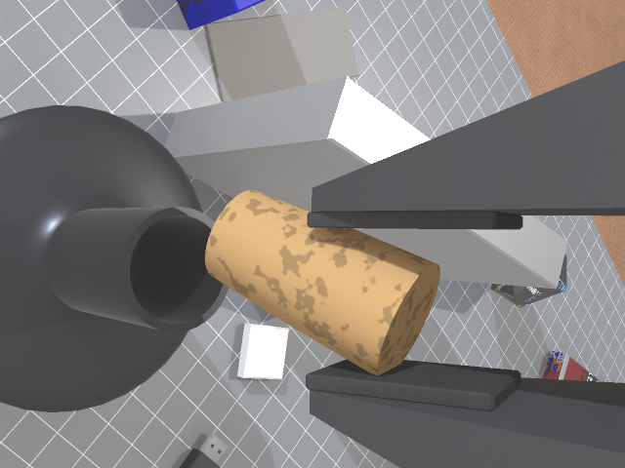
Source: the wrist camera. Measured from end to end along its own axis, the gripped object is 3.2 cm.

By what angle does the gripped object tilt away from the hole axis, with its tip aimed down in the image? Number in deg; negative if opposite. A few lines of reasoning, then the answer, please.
Tip at x=236, y=234
30 mm back along its center line: x=399, y=316
If it were straight, that would be at x=369, y=238
The difference has a component of 77.0 px down in the image
At about 7.28 px/mm, that's 77.0 / 7.28 = 10.6 mm
Its back end leans asin(10.6 / 30) = 21° that way, so its tip points up in the image
=> -21
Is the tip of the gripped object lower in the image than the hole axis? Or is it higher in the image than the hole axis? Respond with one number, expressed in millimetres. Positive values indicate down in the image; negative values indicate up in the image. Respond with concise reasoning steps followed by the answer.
Tip at x=236, y=234, hole at x=179, y=269
Gap along the axis ≈ 10.4 mm
Pushed straight in, it lands at x=201, y=233
Its miss has a component of 37.4 px up in the image
Scale that way ≈ 5.88 px/mm
Offset = 37.4 / 5.88 = 6.4 mm
=> -6.4
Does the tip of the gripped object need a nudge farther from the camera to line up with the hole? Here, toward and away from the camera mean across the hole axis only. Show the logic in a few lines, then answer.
Tip at x=236, y=234, hole at x=179, y=269
Gap along the axis ≈ 10.4 mm
Pushed straight in, it lands at x=201, y=233
Its miss has a component of 19.1 px farther from the camera
Scale that way ≈ 5.09 px/mm
Offset = 19.1 / 5.09 = 3.8 mm
=> no
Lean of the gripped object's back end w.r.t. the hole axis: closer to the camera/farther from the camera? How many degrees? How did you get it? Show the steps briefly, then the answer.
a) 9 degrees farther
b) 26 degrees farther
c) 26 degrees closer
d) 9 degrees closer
If it were straight, the gripped object would be seen about 35° from end-on
It's seen about 61° from end-on
Its back end leans 61 - 35 = 26° farther from the camera, so its tip points closer to the camera
=> b
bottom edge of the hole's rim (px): x=175, y=323
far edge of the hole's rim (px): x=225, y=271
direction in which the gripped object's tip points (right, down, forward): [-0.83, -0.40, 0.39]
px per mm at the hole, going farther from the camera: 5.2
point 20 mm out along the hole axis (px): x=249, y=276
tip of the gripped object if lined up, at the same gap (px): x=214, y=273
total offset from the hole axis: 7.4 mm
